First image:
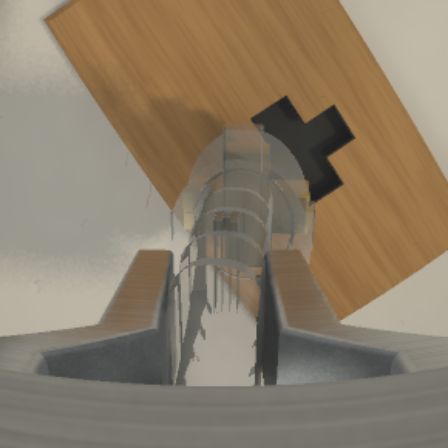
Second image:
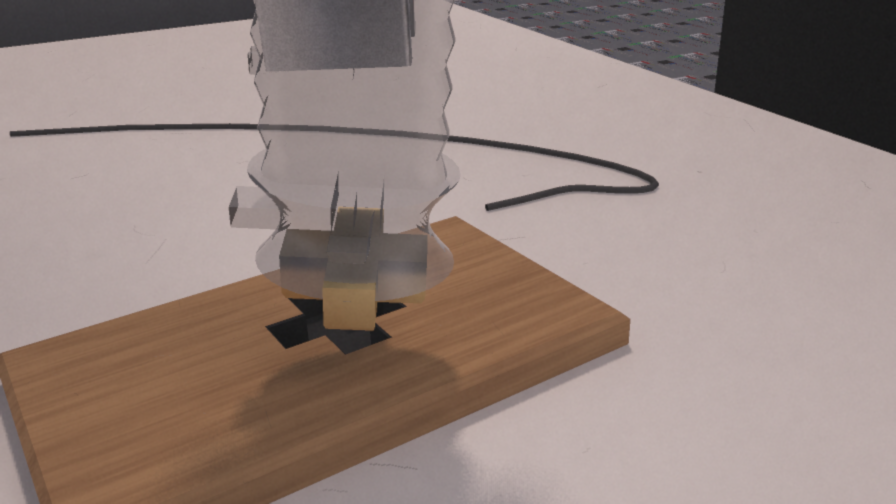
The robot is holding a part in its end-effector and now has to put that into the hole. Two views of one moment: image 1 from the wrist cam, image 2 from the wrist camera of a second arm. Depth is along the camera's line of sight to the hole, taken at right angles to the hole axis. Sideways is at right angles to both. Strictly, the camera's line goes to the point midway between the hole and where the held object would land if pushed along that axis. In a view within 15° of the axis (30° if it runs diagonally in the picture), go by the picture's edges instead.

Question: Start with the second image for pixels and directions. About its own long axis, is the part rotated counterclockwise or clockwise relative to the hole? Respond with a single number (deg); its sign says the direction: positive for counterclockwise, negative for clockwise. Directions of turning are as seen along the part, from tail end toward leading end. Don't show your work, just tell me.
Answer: -33
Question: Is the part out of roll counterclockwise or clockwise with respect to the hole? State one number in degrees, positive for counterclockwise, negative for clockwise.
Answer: -33
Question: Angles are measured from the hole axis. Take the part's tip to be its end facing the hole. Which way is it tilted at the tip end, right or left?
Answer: left
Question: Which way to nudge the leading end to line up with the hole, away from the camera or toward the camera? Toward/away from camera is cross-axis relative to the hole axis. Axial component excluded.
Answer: Away
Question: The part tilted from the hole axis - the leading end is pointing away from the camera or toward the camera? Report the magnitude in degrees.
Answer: 9 degrees away
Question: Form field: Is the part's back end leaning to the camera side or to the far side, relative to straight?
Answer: The back end leans 9° to the camera side.
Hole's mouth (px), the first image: (298, 152)
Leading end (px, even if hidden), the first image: (249, 195)
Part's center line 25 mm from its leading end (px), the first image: (239, 243)
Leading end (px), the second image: (355, 286)
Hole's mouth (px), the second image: (337, 316)
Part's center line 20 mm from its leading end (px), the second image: (355, 204)
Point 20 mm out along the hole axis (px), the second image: (328, 238)
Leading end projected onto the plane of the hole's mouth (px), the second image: (361, 350)
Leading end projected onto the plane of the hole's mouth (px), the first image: (245, 177)
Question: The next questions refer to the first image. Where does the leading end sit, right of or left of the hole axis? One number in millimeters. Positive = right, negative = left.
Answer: -16
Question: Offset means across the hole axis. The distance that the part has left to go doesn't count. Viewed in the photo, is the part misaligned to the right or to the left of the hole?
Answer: Left
